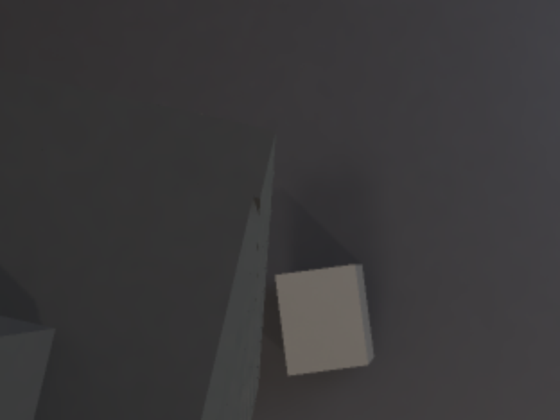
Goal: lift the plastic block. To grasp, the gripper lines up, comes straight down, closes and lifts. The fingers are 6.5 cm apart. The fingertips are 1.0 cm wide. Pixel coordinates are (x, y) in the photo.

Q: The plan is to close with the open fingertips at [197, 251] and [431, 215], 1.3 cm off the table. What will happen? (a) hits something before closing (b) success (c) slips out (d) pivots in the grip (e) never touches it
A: e
